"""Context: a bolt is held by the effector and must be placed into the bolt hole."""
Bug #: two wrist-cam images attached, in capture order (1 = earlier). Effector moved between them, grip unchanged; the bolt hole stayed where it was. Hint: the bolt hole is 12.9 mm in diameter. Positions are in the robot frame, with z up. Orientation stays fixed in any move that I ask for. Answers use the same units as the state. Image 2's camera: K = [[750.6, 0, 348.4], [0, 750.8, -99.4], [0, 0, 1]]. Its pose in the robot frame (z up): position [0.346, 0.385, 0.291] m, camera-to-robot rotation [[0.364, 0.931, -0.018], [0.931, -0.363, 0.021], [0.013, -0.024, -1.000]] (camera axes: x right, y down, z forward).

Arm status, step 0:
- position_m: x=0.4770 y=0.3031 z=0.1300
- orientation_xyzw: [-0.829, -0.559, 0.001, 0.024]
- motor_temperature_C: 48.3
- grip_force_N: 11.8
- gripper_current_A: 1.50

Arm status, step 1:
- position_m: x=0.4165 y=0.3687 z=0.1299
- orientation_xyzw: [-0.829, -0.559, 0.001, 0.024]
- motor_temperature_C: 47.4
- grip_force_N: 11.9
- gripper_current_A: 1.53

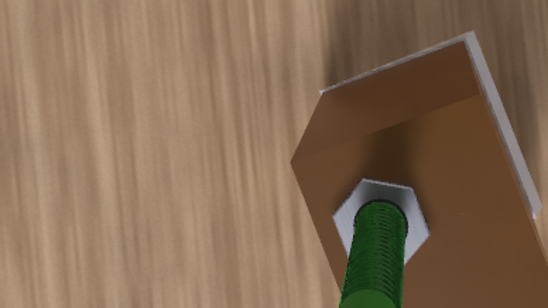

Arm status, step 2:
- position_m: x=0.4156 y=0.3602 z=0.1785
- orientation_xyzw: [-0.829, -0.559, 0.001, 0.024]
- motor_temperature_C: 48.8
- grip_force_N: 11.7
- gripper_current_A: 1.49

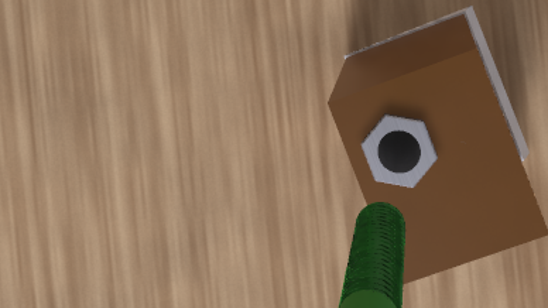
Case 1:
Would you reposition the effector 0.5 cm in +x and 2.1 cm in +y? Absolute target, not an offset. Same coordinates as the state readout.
x=0.4206 y=0.3812 z=0.1785

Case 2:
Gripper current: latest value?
1.49 A

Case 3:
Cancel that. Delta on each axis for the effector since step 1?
x=-0.0009 y=-0.0085 z=0.0486
